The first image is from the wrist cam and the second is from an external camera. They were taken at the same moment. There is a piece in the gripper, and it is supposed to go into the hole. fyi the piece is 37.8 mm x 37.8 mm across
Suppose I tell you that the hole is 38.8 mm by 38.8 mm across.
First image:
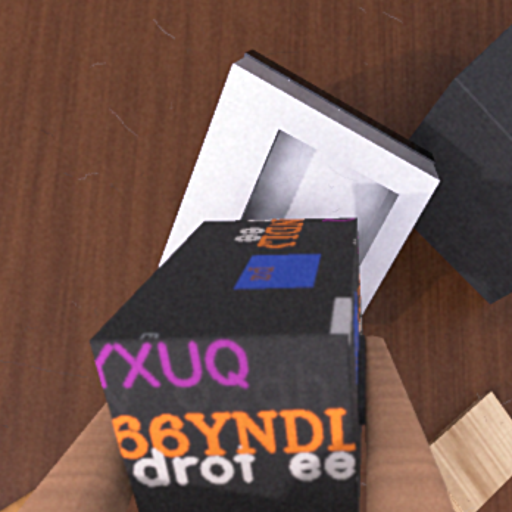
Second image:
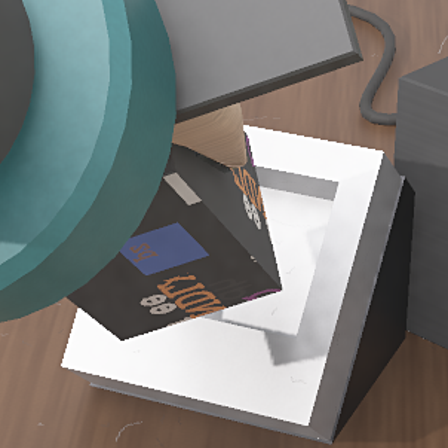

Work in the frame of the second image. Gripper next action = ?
Swing the piece's tail end 4° down in the image, pivoting on its tip. Turn it 30° clockwise, as seen from its tail end. Shift the piece 2.6 mm right and 8.2 mm up in the image. Then guide it straight in.
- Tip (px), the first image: [288, 290]
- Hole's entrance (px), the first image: [312, 220]
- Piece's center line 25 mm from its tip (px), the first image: [275, 330]
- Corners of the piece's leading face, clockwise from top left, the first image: [203, 220], [357, 217], [363, 352], [226, 356]
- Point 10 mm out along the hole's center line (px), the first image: [310, 231]
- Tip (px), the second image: [185, 238]
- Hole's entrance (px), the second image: [241, 243]
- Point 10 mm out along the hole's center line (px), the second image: [229, 232]
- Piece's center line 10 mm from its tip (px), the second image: [170, 222]
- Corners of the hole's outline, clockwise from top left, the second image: [189, 152], [339, 181], [295, 338], [145, 304]
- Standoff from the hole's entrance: 34.0 mm
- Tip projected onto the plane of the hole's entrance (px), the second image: [231, 277]
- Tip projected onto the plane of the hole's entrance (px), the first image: [300, 243]
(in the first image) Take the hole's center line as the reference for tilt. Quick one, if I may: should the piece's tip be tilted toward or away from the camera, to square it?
Toward
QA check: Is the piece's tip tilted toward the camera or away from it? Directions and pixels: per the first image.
The tip is tilted 4° away from the camera.
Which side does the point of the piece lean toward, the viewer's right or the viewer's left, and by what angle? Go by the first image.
The viewer's right, 2°
